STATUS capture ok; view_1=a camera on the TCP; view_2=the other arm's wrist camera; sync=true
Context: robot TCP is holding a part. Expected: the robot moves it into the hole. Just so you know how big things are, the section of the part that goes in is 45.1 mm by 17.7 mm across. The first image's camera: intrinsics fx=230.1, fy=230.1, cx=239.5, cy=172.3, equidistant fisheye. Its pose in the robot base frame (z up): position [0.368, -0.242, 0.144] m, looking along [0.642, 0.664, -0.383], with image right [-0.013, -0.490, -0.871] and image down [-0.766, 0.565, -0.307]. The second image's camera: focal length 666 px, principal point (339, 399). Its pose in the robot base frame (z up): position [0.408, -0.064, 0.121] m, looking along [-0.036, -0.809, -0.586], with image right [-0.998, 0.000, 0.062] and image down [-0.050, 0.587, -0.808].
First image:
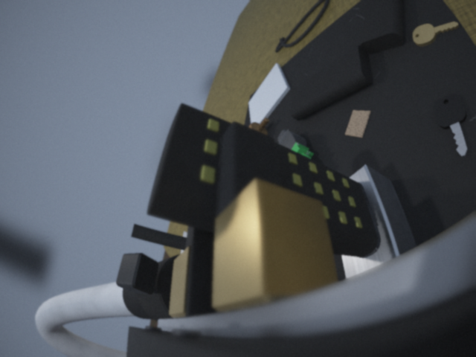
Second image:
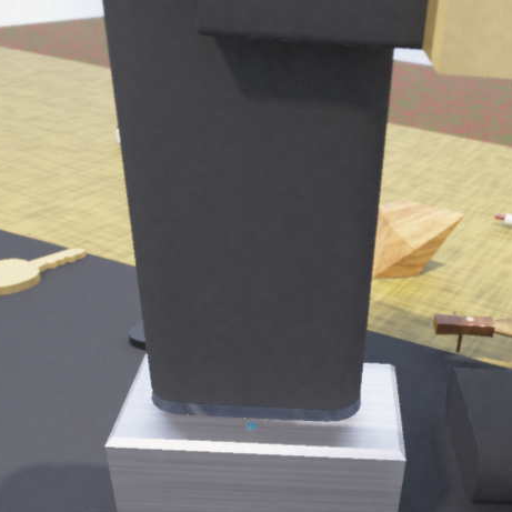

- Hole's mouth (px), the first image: (359, 218)
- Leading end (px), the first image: (356, 217)
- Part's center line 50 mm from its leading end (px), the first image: (288, 194)
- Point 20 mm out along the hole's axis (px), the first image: (337, 210)
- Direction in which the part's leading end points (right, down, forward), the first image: [0.87, 0.31, 0.38]
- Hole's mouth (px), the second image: (257, 392)
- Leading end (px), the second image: (257, 383)
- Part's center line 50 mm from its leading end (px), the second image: (254, 148)
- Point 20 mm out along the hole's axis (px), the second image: (256, 312)
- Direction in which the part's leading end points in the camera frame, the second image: [-0.06, 0.81, 0.59]
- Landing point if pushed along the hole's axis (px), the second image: (257, 392)
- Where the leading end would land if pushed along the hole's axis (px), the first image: (359, 218)
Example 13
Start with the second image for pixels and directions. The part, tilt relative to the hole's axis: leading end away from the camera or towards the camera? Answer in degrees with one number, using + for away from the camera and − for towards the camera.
0
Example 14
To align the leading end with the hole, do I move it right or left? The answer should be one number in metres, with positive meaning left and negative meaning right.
0.0000
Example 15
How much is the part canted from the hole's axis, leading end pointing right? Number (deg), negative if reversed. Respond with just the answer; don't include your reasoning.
0
